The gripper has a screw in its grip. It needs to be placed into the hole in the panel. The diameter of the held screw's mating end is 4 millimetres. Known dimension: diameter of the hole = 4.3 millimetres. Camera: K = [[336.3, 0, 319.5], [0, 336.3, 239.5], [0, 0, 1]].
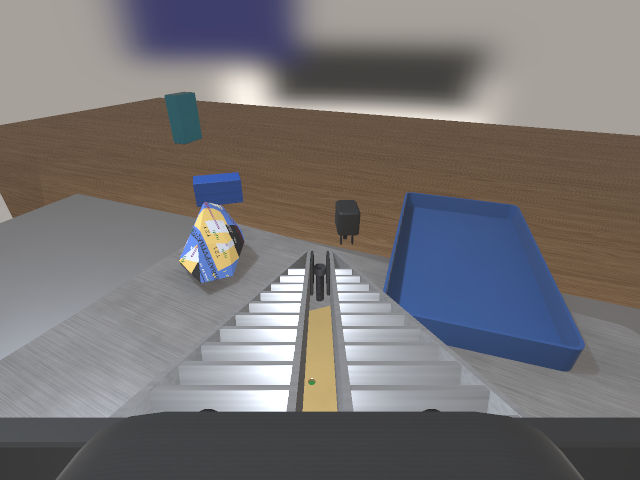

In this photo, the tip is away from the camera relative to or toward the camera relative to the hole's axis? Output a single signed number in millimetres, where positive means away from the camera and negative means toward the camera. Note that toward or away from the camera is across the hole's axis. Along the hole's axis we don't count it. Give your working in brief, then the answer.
Tip at (319, 299), hole at (311, 381)
Gap along the axis ≈ 69.1 mm
Pushed straight in, it lands at (318, 388)
Its miss has a component of 7.4 px toward the camera
Scale that way ≈ 1.46 px/mm
Offset = 7.4 / 1.46 = 5.1 mm
Final answer: -5.1
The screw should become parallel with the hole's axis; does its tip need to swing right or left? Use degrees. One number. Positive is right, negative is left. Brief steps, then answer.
Tip at (319, 299)
10 mm back along its center line: (319, 282)
If it were straight, that would be at (320, 283)
The difference has a component of 0.2 px left
At about 2.1 px/mm, that's 0.2 / 2.1 = 0.1 mm
Its rear end leans asin(0.1 / 10) = 1° that way, so its tip points right
Final answer: -1
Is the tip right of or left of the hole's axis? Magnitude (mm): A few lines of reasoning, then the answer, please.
Tip at (319, 299), hole at (311, 381)
Gap along the axis ≈ 69.1 mm
Pushed straight in, it lands at (318, 388)
Its miss has a component of 6.5 px right
Scale that way ≈ 1.66 px/mm
Offset = 6.5 / 1.66 = 3.9 mm
Final answer: right, 3.9 mm
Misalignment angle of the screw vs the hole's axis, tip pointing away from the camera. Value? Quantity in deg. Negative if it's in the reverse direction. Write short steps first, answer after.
Tip at (319, 299)
10 mm back along its center line: (319, 282)
If it were straight, that would be at (320, 283)
The difference has a component of 0.6 px away from the camera
At about 1.29 px/mm, that's 0.6 / 1.29 = 0.5 mm
Its rear end leans asin(0.5 / 10) = 3° that way, so its tip points toward the camera
Final answer: -3
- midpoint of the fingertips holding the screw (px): (320, 266)
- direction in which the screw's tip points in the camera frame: [0.00, 0.88, 0.47]
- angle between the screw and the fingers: 77 degrees
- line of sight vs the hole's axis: 37 degrees
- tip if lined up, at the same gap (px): (312, 292)
